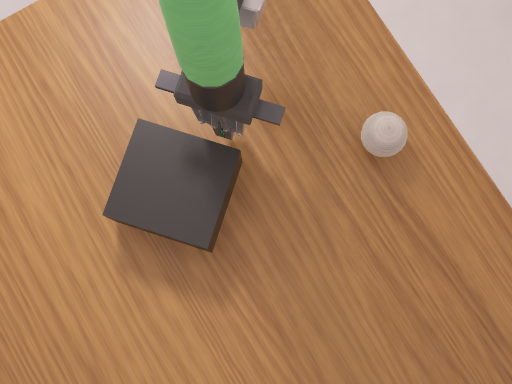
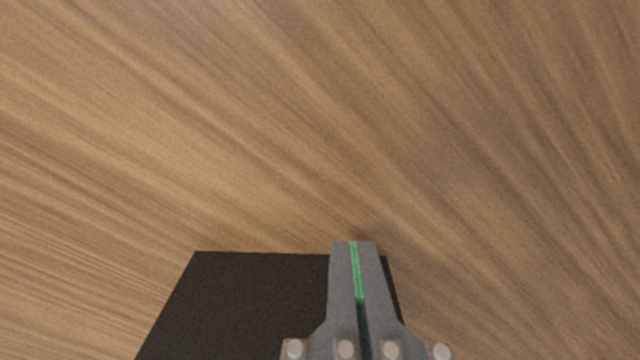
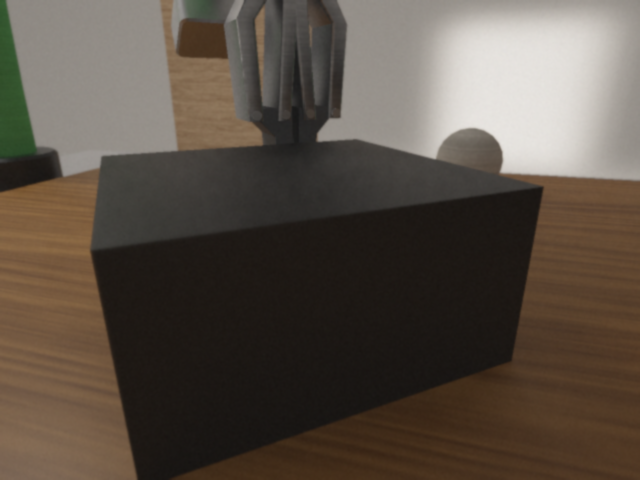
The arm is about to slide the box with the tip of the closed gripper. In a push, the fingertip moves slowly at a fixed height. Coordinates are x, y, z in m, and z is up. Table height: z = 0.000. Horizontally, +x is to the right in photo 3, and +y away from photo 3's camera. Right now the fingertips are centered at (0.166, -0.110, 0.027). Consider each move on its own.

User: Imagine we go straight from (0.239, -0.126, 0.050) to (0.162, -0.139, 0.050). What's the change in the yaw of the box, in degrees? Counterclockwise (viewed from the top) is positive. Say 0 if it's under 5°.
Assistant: 29

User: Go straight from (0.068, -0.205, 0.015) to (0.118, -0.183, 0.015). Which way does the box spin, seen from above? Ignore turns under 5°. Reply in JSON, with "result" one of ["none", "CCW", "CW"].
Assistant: {"result": "CW"}

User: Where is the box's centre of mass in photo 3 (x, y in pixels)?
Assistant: (288, 249)

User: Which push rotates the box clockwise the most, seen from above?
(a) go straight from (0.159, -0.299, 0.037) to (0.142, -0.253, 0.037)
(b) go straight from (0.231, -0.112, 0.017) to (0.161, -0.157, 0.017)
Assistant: (a)

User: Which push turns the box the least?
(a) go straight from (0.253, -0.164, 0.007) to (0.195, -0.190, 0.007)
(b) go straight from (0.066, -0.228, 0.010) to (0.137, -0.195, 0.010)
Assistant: (a)

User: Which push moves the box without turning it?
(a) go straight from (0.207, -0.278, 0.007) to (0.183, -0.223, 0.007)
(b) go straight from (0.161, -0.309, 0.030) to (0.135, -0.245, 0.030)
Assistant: (a)

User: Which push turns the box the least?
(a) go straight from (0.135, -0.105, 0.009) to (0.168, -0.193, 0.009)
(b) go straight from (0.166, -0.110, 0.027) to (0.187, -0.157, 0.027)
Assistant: (a)

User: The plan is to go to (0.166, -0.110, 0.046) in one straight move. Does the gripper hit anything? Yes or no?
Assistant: No

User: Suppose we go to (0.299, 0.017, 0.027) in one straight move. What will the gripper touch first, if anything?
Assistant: The ball

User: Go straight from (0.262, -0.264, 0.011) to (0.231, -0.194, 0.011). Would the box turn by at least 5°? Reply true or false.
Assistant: true

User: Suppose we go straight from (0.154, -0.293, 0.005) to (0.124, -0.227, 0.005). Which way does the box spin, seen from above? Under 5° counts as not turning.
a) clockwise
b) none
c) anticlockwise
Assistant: a

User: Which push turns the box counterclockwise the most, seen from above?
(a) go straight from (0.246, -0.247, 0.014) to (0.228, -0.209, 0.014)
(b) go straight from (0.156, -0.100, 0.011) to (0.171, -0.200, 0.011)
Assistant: (a)

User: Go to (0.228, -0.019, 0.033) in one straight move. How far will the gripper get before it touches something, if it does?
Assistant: All the way
